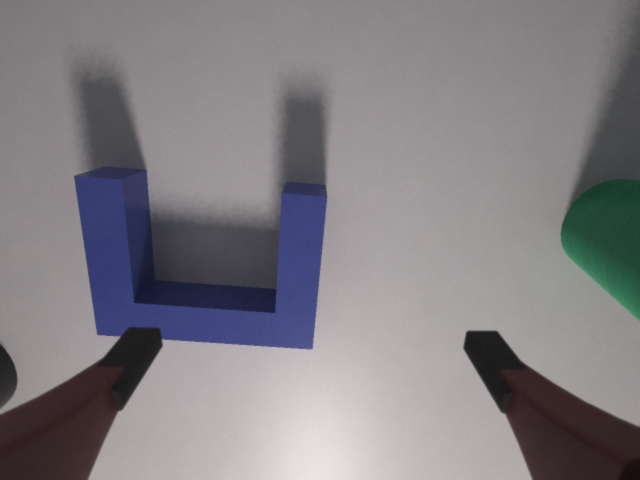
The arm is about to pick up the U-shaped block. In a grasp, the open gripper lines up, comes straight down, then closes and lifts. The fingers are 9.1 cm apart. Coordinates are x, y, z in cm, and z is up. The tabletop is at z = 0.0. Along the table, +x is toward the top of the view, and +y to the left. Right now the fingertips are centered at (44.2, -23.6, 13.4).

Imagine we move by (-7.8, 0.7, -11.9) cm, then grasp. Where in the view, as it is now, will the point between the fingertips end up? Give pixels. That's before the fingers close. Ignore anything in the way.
(306, 330)

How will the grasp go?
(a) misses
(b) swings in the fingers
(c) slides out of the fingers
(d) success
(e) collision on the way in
e
